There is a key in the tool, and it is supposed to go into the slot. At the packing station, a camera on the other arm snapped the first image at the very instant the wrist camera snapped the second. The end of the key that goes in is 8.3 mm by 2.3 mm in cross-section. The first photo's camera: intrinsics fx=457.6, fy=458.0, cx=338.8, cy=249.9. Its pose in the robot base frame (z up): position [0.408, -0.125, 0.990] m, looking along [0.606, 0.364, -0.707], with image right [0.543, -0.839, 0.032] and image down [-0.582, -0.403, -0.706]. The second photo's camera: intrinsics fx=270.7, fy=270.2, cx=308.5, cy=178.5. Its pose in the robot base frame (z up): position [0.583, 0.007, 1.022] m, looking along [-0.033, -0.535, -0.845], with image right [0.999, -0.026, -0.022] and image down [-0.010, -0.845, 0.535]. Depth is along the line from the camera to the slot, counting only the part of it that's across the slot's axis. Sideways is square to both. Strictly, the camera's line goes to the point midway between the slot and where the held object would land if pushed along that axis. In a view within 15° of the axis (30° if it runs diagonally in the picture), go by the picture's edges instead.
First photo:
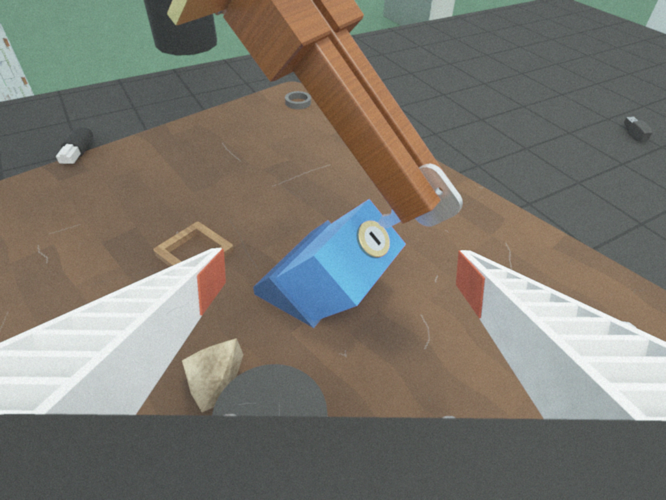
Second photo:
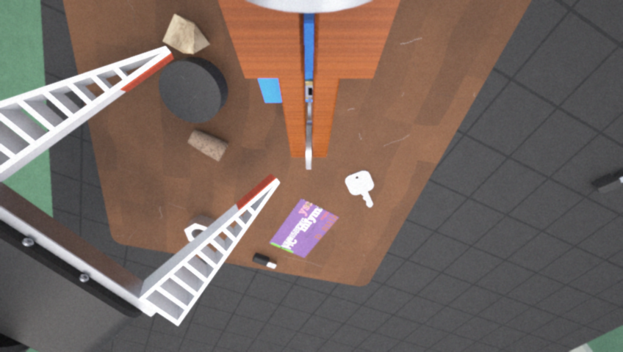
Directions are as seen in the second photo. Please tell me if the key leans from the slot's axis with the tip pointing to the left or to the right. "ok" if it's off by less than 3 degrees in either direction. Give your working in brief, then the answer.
Tip at x=309, y=98
50 mm back along its center line: x=308, y=163
If it were straight, that would be at x=309, y=162
The difference has a component of 1.1 px to the left
At about 1.52 px/mm, that's 1.1 / 1.52 = 0.7 mm
Its back end leans asin(0.7 / 50) = 1° that way, so its tip points to the right
=> ok

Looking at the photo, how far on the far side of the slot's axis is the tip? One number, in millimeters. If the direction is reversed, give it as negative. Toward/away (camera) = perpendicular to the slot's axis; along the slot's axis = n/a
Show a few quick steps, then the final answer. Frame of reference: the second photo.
The second photo: tip at x=309, y=98, slot at x=310, y=91
The first photo: tip at x=380, y=223, slot at x=375, y=238
Let g be the gap along the axis, d the offset away from the second photo's camera, and s the offset to the right in the second photo
s ≈ -0.3 mm
In the second photo it looks 5.0 mm out along the axis: 0.8 g + 0.6 d = 5.0
In the first photo it looks -6.0 mm across the axis (down is positive): 0.97 d - 0.24 s = -6.0
Solving: g = 10.9 mm, d = -6.3 mm
=> -6.3
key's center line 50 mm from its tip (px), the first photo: x=447, y=185
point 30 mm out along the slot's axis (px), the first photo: x=410, y=219
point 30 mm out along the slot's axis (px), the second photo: x=310, y=126
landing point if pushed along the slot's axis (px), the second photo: x=309, y=86
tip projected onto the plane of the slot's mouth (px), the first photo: x=367, y=230
